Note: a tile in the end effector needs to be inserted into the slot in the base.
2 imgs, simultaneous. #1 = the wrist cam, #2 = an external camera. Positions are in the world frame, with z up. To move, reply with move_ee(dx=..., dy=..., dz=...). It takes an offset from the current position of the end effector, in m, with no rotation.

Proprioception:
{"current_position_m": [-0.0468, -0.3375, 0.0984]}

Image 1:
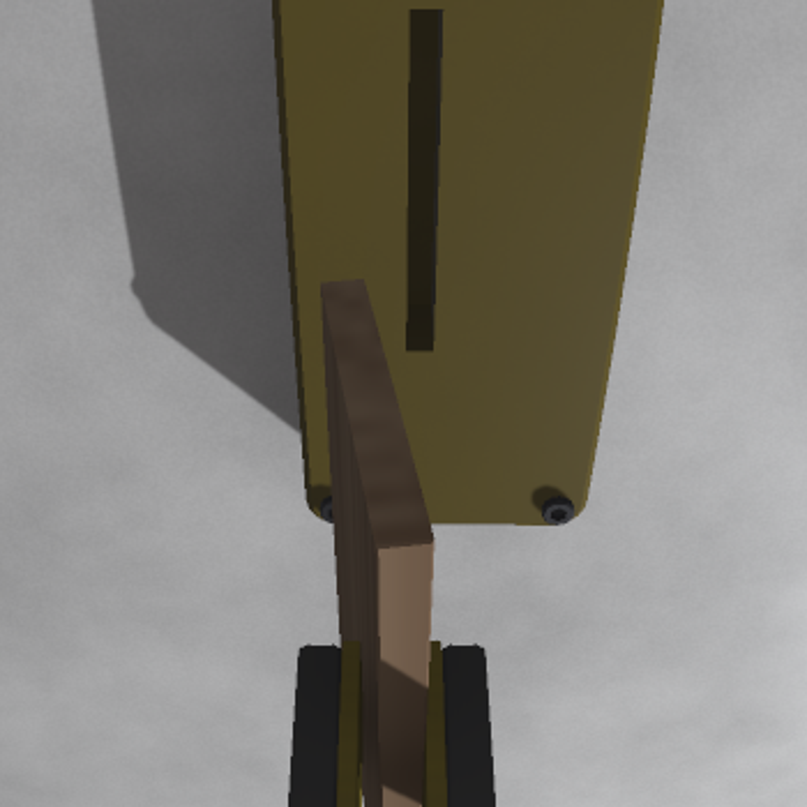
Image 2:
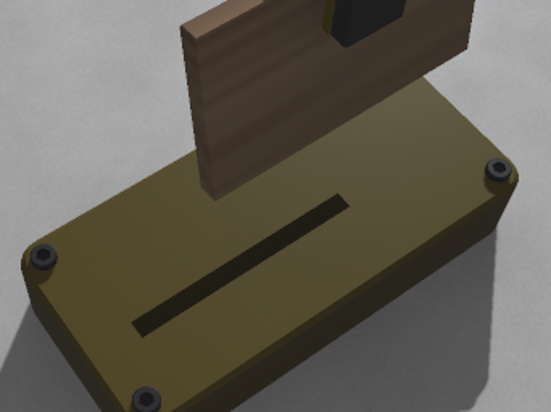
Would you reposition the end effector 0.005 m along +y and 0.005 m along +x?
move_ee(dx=0.0050, dy=0.0050, dz=0.0000)
